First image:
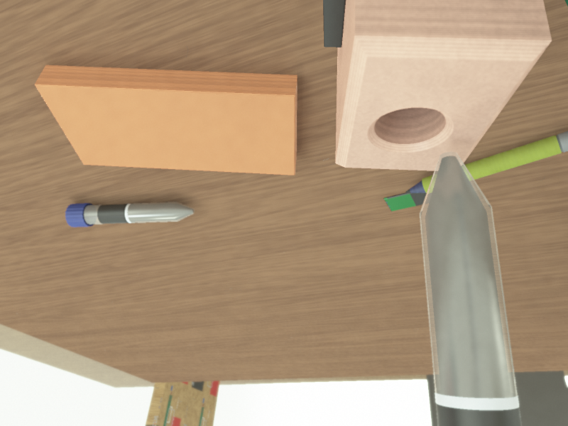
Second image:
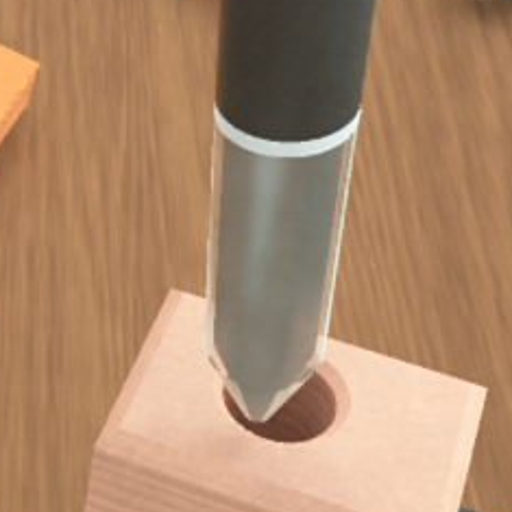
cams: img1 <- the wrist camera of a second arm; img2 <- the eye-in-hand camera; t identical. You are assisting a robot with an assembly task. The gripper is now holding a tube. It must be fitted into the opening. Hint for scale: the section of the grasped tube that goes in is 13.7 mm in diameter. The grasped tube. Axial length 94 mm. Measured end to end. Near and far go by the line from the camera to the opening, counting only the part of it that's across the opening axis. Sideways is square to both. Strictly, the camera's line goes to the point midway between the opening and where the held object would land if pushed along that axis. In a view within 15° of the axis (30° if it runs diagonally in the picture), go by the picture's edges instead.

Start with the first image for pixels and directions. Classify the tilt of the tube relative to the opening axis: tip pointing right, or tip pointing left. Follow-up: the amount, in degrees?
left, 1.3°

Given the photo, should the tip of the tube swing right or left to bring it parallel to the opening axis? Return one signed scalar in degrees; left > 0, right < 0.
-1.3

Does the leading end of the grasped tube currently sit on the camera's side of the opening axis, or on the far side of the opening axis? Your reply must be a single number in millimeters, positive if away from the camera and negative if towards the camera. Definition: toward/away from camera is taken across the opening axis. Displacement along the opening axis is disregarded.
4

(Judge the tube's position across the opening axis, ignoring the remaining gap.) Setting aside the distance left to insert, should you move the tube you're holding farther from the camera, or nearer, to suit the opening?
Nearer

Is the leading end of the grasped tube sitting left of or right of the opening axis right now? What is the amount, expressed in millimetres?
right, 7 mm

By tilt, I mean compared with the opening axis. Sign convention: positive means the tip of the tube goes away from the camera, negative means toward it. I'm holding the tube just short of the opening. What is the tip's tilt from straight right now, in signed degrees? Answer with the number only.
-6.9

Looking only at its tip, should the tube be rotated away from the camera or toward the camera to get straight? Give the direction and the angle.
Away from the camera, 6.9°
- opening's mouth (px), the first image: (409, 132)
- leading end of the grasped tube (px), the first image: (448, 155)
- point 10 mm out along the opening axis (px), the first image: (411, 174)
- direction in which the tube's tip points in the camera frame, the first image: [0.00, -0.96, 0.27]
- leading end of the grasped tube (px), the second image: (257, 411)
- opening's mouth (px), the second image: (281, 391)
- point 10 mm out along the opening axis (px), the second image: (297, 338)
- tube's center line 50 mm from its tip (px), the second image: (288, 80)
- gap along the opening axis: 4 mm
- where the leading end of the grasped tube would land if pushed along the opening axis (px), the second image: (251, 432)
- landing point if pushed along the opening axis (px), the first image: (446, 137)

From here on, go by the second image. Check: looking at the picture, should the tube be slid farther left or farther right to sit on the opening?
Farther right

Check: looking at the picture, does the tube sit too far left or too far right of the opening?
Too far left
